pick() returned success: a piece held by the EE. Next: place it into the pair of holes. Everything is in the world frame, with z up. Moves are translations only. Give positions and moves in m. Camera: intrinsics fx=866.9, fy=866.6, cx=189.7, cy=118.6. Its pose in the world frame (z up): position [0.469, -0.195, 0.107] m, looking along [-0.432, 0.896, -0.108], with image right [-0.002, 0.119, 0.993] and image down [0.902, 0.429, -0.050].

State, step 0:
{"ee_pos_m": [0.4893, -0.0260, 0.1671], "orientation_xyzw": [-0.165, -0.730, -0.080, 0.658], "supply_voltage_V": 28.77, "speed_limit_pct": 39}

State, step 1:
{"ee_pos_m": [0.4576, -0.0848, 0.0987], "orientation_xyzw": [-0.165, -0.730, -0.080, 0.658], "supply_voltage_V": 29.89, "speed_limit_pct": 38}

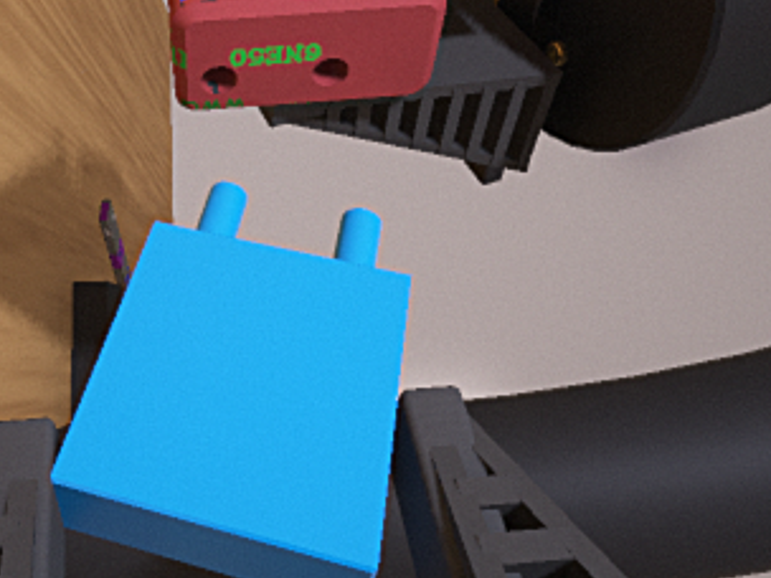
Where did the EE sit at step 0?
[0.4893, -0.0260, 0.1671]
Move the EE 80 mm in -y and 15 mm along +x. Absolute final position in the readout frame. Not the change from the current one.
[0.4726, -0.1648, 0.0987]
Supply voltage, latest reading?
29.89 V
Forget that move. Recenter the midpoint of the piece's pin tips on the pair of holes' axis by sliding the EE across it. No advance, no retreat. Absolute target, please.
[0.4584, -0.0821, 0.1004]
